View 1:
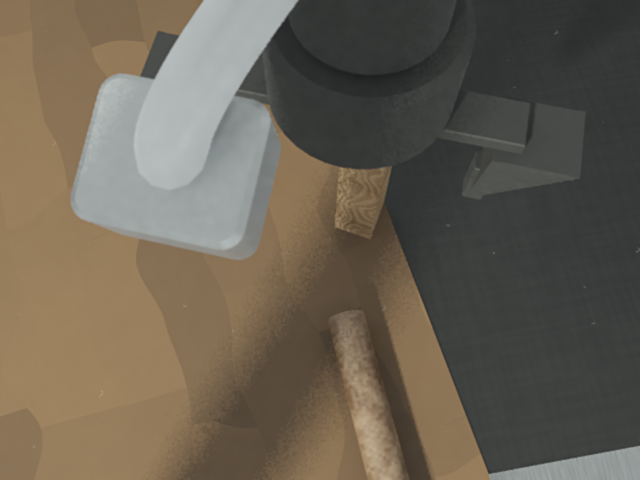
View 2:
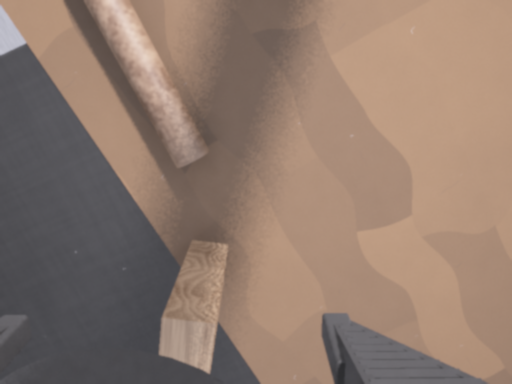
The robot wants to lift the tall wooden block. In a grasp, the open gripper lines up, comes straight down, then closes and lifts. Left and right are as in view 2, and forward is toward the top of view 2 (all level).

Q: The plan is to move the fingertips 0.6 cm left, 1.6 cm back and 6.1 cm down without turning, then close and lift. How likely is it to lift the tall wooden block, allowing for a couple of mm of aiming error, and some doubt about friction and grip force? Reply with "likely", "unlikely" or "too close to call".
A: too close to call
